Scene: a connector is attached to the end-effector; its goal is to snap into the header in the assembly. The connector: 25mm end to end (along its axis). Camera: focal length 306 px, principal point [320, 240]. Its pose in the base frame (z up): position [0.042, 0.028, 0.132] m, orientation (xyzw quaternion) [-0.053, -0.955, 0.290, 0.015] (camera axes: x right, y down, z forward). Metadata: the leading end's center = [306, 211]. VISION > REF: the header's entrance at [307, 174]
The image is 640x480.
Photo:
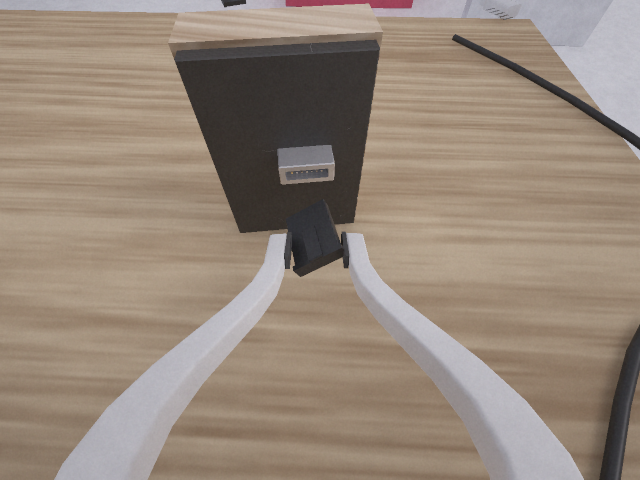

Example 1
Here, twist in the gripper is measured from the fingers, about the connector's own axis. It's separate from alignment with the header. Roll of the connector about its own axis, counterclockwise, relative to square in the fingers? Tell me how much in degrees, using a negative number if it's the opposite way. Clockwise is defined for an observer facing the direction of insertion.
+26.7
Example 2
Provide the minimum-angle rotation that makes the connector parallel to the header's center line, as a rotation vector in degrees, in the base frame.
[-7, 0, -6]
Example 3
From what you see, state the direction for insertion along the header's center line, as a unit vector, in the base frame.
[0.00, -1.00, 0.00]
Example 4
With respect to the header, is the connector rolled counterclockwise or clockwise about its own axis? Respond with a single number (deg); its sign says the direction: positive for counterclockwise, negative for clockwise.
+25.4
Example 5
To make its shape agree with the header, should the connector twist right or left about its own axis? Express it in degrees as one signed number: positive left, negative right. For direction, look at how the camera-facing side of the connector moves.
-25.4
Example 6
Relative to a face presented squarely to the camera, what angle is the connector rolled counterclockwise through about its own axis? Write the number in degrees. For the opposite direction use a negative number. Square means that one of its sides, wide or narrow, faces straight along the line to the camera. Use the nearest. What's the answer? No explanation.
+17.6
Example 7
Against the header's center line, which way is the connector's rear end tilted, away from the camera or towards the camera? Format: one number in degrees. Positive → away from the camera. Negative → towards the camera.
-6.4
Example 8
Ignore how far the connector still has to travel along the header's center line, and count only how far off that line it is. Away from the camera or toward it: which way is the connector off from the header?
away
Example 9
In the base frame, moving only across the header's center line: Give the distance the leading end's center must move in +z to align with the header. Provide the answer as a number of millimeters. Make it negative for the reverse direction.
+5.6
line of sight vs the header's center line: 44.2°
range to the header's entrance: 12.6 cm
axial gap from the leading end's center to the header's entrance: 14.6 mm
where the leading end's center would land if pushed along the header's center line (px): [303, 184]
